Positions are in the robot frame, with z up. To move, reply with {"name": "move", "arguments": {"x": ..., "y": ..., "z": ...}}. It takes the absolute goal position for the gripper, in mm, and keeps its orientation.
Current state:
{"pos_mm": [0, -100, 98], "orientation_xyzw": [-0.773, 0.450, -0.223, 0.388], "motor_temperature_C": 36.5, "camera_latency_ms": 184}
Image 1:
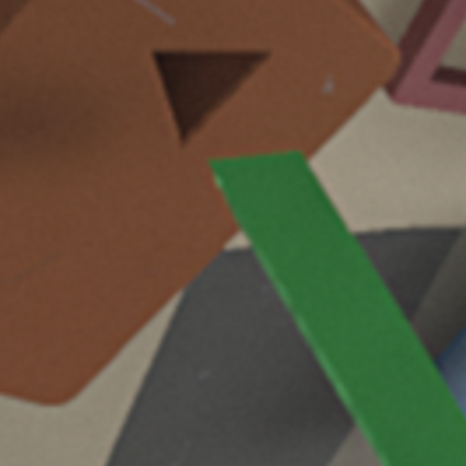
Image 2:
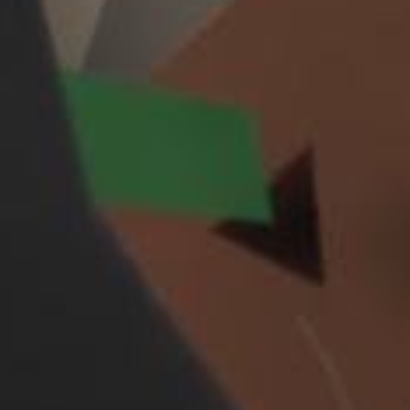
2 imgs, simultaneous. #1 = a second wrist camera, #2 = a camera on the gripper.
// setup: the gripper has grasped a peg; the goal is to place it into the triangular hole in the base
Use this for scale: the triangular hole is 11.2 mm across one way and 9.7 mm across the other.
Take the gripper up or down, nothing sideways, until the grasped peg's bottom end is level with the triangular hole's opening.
{"name": "move", "arguments": {"x": 0, "y": -100, "z": 91}}
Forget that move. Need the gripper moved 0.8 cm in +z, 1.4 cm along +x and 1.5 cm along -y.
{"name": "move", "arguments": {"x": 14, "y": -115, "z": 106}}
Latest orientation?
[-0.773, 0.450, -0.223, 0.388]
